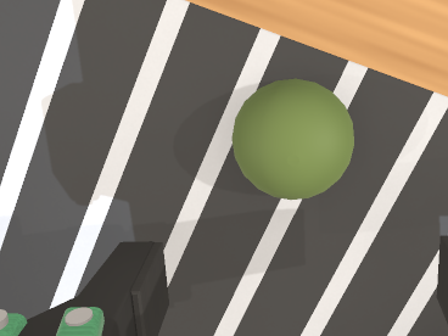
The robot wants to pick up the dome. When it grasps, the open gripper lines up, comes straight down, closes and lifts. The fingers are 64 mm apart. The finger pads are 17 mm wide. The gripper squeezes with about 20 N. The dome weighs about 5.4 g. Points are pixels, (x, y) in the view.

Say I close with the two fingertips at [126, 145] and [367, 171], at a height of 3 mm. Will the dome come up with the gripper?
Yes.
